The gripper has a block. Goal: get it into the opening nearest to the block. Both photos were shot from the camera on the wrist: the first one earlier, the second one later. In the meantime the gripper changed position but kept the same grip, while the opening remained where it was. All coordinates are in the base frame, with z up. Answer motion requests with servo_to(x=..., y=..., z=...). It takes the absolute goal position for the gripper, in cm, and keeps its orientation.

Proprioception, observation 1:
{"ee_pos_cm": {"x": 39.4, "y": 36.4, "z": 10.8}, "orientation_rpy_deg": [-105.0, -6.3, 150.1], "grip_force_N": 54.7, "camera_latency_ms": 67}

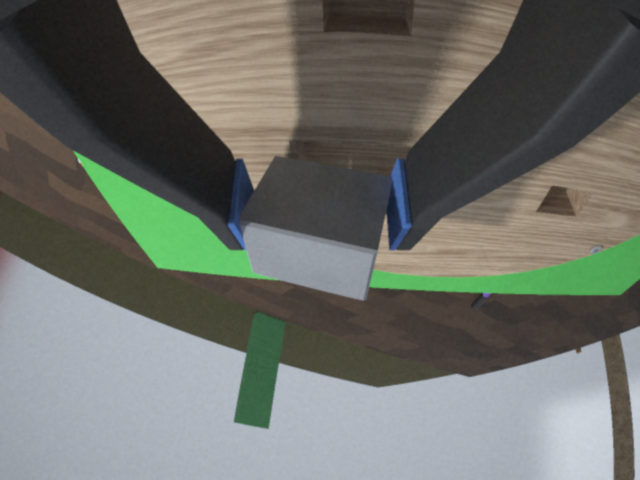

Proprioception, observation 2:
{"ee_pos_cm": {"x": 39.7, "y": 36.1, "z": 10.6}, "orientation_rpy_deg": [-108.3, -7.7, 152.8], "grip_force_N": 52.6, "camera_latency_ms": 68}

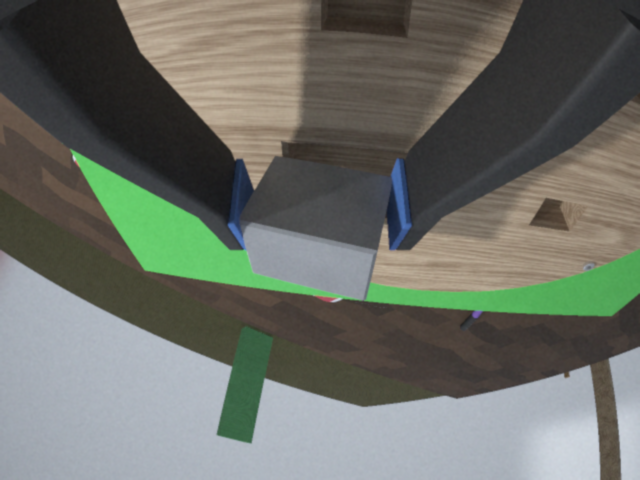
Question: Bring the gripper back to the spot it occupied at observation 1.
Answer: servo_to(x=39.4, y=36.4, z=10.8)
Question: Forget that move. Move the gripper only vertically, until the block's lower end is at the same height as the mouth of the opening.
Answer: servo_to(x=39.7, y=36.1, z=10.2)
